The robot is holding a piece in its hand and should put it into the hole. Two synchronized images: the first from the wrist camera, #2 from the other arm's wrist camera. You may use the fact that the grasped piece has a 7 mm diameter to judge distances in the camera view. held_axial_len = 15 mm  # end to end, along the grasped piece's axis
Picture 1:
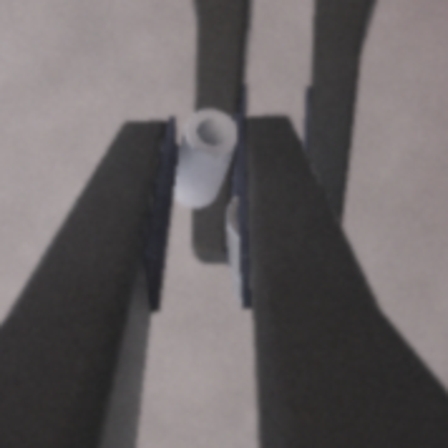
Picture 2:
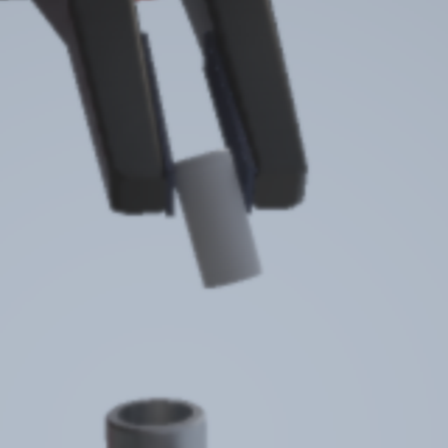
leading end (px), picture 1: (193, 185)
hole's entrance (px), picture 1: (263, 215)
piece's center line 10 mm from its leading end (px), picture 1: (205, 150)
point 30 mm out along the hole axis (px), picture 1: (260, 87)
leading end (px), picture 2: (233, 280)
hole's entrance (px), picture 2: (155, 413)
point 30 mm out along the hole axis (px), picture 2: (144, 147)
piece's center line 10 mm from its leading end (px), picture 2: (210, 196)
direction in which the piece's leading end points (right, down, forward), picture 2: [0.28, 0.93, 0.25]
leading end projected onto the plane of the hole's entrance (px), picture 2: (235, 397)
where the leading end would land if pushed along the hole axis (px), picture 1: (200, 238)
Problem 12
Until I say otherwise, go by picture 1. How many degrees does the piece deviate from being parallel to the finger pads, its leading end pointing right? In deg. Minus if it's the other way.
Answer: -13
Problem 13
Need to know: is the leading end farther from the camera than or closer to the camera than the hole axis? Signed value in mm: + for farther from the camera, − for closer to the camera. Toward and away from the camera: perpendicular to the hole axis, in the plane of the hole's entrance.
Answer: -3.5
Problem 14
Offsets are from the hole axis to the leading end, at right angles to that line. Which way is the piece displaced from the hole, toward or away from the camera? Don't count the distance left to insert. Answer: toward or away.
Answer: toward
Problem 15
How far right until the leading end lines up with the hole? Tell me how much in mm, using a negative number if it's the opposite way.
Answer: +10.0
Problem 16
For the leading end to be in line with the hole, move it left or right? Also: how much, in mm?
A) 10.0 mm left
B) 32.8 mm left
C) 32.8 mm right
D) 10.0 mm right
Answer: D
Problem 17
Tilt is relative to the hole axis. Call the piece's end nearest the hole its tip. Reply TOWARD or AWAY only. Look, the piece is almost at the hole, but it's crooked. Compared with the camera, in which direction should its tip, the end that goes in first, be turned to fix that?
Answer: TOWARD
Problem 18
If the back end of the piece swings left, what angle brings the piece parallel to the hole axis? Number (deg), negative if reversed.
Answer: +13
